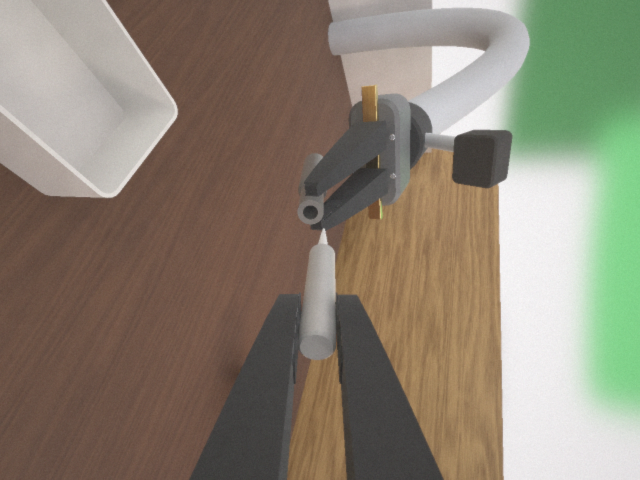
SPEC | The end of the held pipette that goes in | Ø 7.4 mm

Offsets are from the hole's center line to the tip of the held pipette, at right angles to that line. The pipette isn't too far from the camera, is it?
Yes, it is.
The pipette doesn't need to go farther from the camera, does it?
No, it doesn't.
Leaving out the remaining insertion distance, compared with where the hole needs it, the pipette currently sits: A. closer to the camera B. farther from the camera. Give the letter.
B
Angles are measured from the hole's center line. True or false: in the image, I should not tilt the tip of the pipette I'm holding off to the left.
False
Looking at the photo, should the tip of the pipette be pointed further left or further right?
It should be pointed further left.
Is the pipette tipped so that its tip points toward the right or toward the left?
Its tip points toward the right.
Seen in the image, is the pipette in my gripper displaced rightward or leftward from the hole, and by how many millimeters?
Rightward, 8.3 mm
